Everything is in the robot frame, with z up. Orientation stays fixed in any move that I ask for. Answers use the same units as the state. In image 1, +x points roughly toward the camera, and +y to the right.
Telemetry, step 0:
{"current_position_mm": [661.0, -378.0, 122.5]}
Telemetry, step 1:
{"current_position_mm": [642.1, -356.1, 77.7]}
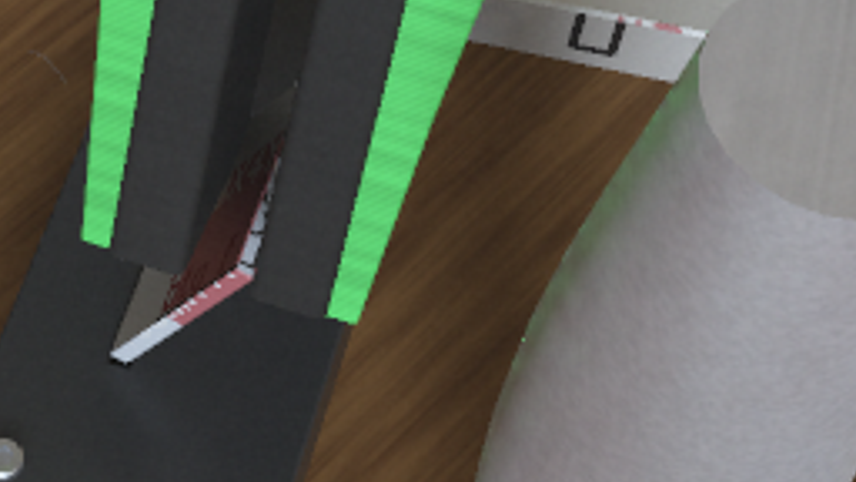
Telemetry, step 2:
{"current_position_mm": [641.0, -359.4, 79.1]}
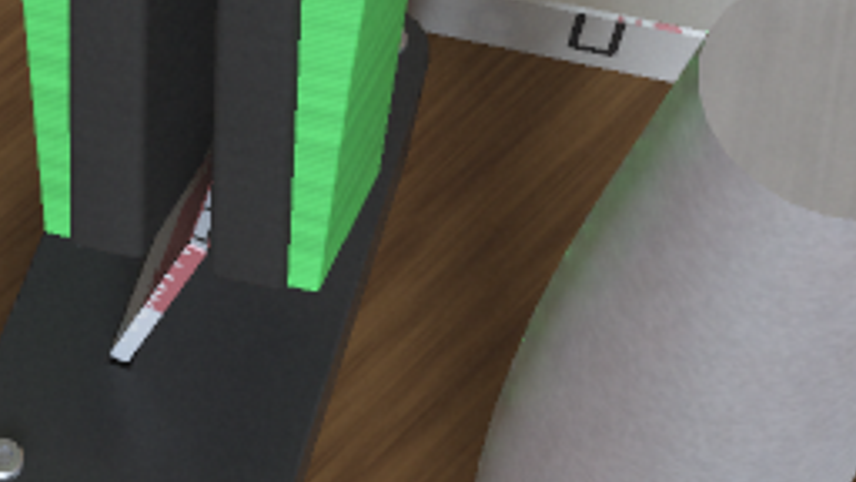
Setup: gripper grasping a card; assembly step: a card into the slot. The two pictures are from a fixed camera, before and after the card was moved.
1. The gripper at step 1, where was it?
[642.1, -356.1, 77.7]
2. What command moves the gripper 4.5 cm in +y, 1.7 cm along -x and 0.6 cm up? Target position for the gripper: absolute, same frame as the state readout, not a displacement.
[624.0, -314.4, 85.1]
